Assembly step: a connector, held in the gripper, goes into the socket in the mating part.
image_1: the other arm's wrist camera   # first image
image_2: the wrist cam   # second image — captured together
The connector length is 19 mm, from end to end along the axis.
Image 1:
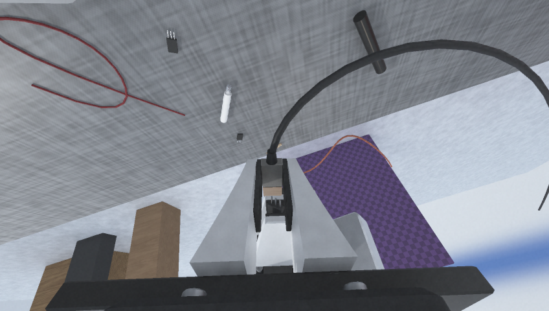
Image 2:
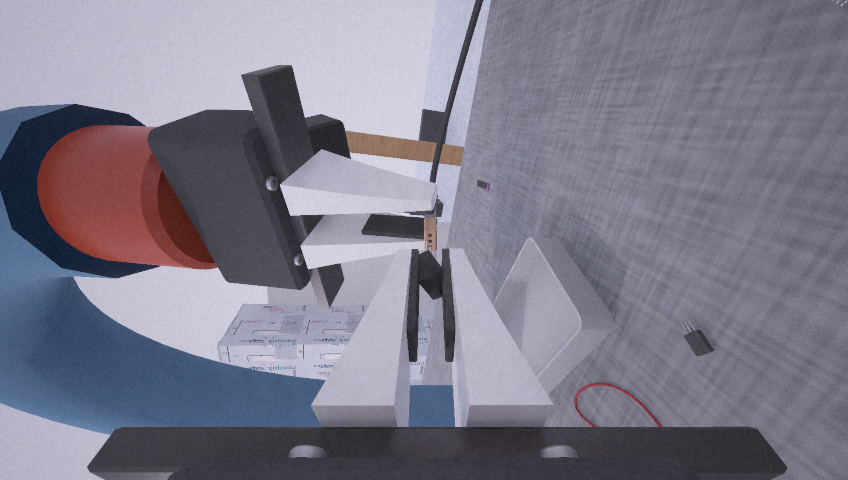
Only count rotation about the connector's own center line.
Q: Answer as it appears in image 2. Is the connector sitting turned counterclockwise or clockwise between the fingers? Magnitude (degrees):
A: 30 deg counterclockwise

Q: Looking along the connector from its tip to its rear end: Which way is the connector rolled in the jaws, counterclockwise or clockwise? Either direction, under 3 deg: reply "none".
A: Clockwise
